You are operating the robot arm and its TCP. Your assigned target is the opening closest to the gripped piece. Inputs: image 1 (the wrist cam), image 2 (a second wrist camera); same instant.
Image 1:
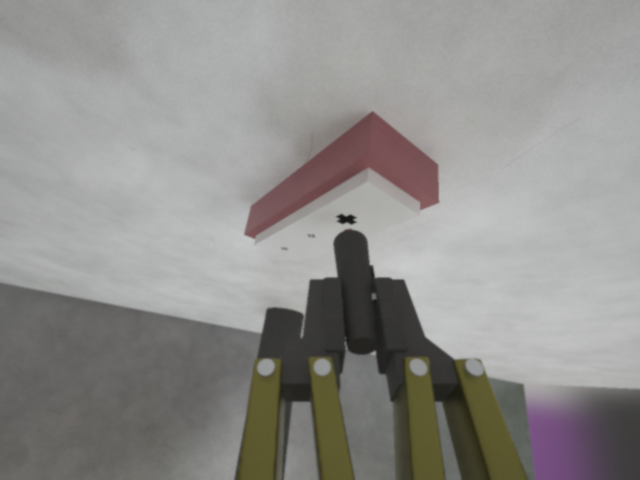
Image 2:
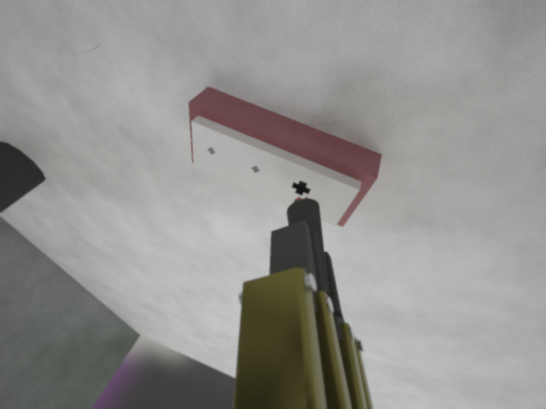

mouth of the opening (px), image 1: (346, 219)
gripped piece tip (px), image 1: (349, 235)
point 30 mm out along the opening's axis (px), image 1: (339, 284)
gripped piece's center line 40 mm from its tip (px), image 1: (359, 319)
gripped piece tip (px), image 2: (301, 202)
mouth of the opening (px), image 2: (301, 188)
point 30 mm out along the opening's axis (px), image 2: (281, 231)
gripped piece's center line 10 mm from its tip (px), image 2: (303, 217)
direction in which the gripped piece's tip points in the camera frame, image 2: [0.00, -0.72, 0.69]
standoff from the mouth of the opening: 9.2 mm
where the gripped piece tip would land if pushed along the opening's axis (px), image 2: (307, 190)
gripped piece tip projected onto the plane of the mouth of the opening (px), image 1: (351, 216)
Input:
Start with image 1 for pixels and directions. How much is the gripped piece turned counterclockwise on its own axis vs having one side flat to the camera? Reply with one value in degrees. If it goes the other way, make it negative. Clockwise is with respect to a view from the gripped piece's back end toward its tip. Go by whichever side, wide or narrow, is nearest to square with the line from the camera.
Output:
5
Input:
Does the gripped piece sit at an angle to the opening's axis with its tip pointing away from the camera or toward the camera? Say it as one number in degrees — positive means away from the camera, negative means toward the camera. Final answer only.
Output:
20
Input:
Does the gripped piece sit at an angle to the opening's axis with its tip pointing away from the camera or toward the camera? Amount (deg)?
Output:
away, 20°
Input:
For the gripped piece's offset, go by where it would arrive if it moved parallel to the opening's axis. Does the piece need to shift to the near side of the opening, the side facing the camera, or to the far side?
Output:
far
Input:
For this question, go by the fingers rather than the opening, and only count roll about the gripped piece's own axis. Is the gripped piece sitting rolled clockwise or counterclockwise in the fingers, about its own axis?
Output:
counterclockwise
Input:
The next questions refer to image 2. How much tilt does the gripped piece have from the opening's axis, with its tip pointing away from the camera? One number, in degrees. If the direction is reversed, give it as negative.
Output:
7
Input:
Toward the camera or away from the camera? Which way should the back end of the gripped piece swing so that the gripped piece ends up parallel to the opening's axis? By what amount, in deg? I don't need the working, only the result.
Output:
away, 7°
